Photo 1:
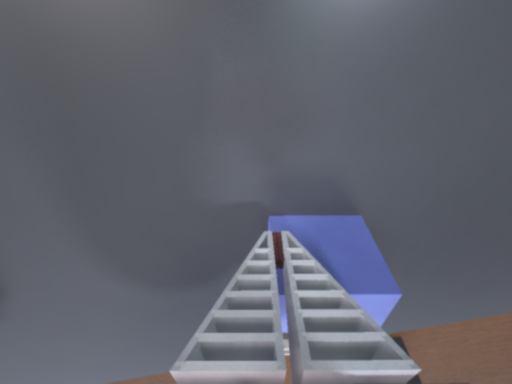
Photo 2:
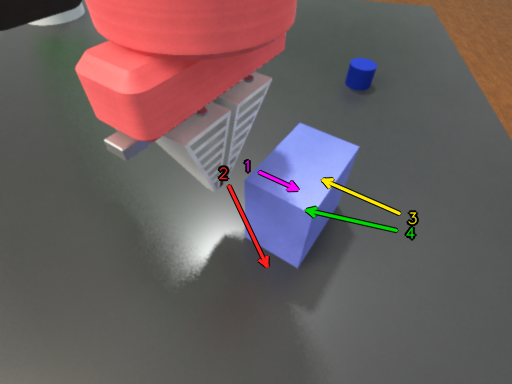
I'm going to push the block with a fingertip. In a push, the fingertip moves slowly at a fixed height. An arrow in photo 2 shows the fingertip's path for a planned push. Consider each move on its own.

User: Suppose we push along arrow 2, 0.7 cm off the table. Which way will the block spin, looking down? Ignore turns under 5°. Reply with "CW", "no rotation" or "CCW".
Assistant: CCW

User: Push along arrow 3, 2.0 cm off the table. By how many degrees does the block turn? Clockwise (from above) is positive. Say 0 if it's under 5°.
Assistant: -25
